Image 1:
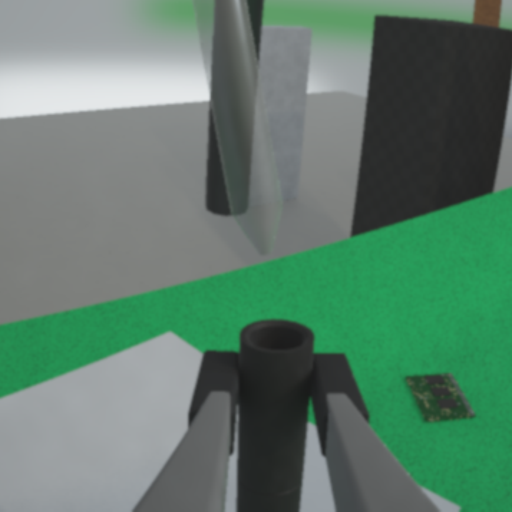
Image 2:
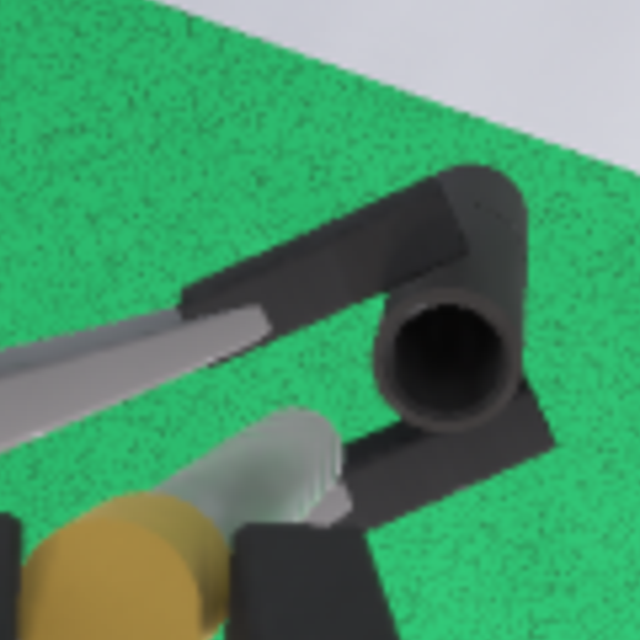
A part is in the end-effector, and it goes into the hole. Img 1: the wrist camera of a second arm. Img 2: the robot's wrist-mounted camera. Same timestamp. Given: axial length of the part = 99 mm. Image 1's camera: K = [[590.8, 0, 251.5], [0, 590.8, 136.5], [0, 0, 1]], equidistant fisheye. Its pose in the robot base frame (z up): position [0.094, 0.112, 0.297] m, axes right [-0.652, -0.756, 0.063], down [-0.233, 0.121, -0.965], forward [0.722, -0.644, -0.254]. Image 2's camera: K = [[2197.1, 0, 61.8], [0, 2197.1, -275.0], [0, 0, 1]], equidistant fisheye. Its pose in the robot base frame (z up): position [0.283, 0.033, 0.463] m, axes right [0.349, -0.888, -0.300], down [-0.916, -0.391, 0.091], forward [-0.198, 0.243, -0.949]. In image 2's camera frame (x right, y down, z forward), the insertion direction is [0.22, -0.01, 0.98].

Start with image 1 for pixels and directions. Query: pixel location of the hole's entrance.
(277, 335)

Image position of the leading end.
(265, 253)

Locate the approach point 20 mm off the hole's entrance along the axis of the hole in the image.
(280, 259)

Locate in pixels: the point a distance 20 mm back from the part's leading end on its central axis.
(248, 159)

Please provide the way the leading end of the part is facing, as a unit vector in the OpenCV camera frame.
[0.18, 0.98, 0.07]

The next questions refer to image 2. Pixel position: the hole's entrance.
(447, 360)

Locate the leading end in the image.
(305, 445)

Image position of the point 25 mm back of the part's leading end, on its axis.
(271, 474)

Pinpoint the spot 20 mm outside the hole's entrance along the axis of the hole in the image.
(438, 412)

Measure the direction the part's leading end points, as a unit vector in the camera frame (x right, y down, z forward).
[0.24, 0.20, 0.95]

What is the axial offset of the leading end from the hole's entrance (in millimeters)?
26

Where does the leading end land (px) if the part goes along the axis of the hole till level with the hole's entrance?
(329, 376)

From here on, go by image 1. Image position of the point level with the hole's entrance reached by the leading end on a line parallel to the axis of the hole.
(261, 362)

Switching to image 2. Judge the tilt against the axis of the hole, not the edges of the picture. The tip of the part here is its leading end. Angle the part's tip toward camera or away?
toward

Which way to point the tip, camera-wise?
Toward the camera.

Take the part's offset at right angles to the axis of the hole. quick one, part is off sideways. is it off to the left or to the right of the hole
to the left

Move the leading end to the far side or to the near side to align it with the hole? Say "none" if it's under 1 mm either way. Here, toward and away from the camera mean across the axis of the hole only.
near side

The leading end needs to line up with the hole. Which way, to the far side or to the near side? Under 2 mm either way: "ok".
near side

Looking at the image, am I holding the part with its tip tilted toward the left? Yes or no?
No

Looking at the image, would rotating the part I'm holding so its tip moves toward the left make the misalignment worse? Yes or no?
No
